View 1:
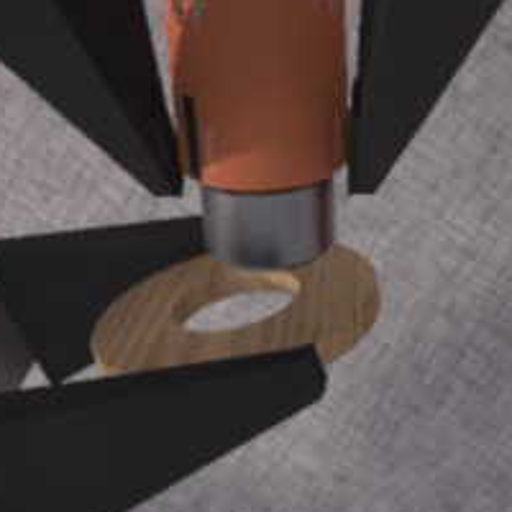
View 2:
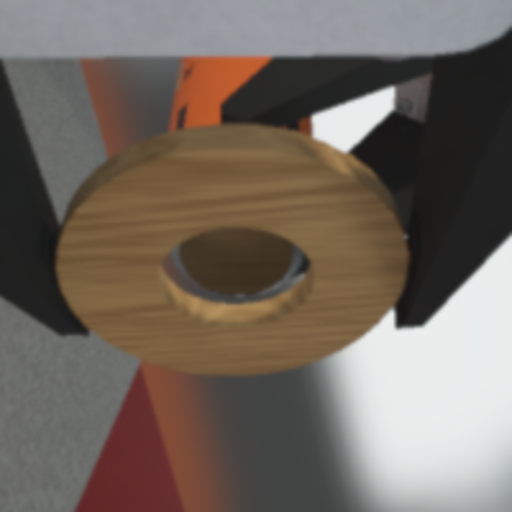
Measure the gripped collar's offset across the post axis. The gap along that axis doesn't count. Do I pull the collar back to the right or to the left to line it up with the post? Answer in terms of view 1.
right
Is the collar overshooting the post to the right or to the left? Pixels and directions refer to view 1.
left
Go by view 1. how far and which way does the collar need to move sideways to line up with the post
8 mm right
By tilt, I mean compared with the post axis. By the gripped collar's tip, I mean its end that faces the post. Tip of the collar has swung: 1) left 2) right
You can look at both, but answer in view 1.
1
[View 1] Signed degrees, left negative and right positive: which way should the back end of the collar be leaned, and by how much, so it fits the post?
-8°
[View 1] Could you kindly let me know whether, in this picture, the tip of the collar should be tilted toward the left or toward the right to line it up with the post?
The tip should be tilted toward the right.
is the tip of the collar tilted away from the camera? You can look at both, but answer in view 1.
yes
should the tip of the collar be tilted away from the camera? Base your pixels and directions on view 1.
no
